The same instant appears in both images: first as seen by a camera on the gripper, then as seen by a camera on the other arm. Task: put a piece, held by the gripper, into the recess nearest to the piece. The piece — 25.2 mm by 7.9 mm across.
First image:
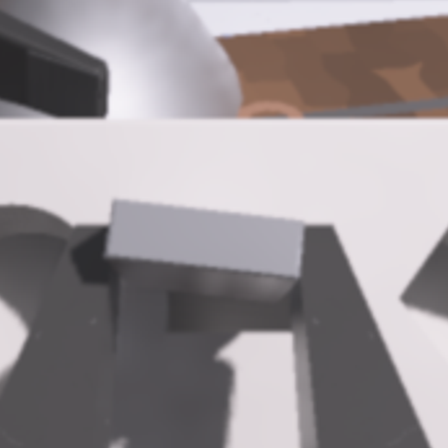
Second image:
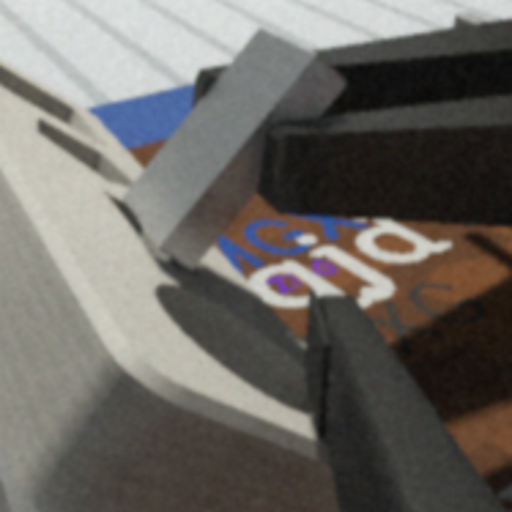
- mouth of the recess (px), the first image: (249, 298)
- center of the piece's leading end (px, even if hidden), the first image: (204, 271)
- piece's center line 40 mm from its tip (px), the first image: (204, 240)
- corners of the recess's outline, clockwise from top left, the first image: (165, 264), (334, 264), (335, 332), (164, 332)
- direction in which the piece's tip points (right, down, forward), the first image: [0.00, 0.11, 0.99]
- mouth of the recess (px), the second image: (150, 233)
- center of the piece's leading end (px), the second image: (154, 232)
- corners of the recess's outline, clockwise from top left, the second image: (102, 190), (147, 214), (203, 280), (154, 255)
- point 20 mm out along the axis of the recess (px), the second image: (209, 146)
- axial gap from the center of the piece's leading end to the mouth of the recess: 2.1 mm
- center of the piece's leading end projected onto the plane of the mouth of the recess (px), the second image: (148, 242)
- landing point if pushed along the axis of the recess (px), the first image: (204, 274)
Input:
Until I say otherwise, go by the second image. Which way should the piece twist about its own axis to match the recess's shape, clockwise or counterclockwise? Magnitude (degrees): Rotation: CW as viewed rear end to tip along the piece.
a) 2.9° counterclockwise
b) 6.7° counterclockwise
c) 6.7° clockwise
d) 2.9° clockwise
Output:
b
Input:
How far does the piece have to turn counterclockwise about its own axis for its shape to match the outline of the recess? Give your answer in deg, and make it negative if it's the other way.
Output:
+6.7
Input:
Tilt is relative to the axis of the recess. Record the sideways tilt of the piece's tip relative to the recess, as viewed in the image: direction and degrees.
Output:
Left, 4.7°
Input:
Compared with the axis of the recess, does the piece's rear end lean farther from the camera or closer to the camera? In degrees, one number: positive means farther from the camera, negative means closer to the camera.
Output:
+3.0
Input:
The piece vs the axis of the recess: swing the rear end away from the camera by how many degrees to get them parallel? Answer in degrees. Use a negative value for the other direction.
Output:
-3.0
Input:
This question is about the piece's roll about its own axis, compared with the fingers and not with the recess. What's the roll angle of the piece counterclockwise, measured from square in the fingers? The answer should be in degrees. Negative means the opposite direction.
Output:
-6.7
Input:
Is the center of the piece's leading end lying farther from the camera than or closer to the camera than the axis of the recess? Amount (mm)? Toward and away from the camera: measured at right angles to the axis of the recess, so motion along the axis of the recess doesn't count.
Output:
closer, 8.7 mm
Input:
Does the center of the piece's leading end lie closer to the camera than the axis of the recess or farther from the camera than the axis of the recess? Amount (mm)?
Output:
closer, 8.7 mm
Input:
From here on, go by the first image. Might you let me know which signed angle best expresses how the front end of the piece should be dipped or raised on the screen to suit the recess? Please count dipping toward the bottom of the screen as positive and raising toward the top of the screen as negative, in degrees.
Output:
+5.6°
